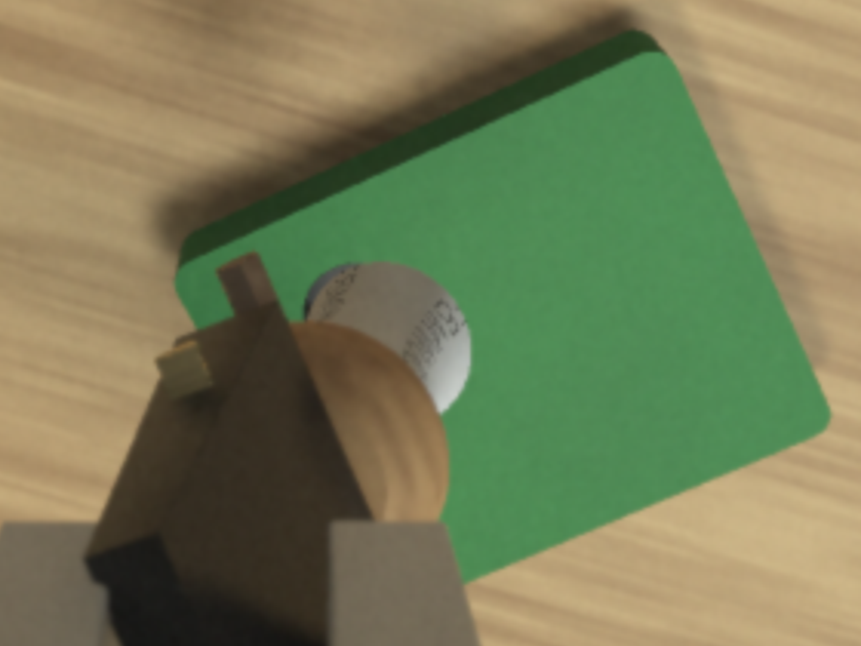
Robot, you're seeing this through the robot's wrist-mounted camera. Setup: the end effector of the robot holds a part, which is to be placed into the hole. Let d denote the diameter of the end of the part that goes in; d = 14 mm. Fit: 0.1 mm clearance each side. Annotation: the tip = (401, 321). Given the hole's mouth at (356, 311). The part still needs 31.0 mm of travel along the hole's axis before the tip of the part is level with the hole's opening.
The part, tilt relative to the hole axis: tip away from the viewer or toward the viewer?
away
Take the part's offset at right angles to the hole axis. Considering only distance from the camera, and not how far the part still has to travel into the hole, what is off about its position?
It is too close to the camera
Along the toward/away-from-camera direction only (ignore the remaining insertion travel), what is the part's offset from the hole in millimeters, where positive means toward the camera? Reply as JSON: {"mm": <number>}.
{"mm": 15}
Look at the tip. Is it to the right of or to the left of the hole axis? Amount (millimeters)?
5 mm right
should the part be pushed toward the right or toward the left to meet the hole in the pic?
toward the left
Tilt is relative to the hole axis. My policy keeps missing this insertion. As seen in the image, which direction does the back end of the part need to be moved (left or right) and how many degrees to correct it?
Right, 15 degrees
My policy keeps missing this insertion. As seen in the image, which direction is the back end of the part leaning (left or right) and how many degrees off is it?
Left, 15 degrees
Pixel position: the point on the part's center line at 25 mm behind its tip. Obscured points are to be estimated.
(348, 404)
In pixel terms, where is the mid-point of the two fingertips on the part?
(226, 595)
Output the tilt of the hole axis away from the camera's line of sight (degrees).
28
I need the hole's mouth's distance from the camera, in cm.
19.4 cm
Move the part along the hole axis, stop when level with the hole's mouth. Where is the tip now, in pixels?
(386, 209)
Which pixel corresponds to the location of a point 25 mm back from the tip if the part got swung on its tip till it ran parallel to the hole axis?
(419, 449)
